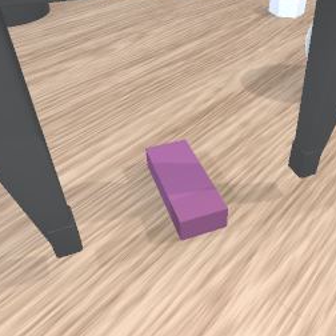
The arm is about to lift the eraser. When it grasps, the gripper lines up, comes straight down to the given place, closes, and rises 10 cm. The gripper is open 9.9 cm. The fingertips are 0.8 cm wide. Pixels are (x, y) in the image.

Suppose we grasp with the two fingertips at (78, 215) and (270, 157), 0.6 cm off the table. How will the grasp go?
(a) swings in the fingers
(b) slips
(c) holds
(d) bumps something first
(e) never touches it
c
